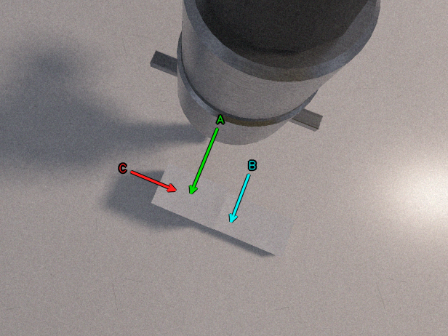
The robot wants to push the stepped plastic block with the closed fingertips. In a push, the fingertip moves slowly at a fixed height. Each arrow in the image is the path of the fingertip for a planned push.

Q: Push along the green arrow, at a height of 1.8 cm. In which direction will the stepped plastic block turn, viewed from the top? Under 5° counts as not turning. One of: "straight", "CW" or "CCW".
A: CCW

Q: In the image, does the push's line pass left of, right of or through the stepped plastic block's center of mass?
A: Left of it

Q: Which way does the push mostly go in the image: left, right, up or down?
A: down

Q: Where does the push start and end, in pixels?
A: From [217, 128] to [191, 192]
